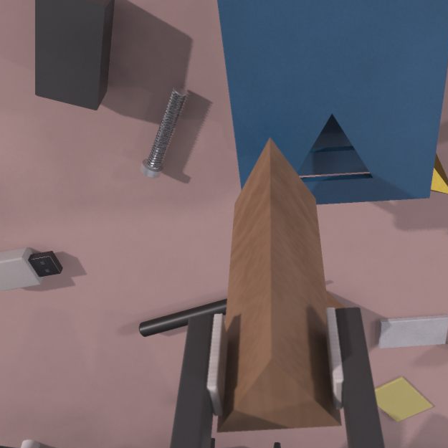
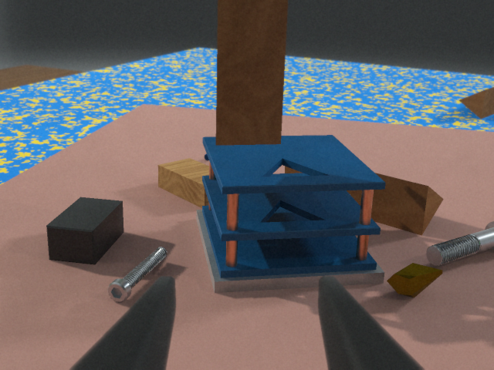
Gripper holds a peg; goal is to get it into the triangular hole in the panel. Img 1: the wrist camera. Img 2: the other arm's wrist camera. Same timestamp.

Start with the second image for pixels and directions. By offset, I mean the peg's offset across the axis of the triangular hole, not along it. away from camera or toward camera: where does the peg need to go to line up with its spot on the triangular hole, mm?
away from camera, 3.3 mm
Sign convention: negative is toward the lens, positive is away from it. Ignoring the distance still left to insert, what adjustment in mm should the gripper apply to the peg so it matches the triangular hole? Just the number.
3.3
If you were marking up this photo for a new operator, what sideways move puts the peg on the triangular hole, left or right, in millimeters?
Right, 20.7 mm
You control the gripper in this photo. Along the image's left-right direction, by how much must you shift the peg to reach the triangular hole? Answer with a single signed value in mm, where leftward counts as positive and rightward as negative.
-20.7 mm
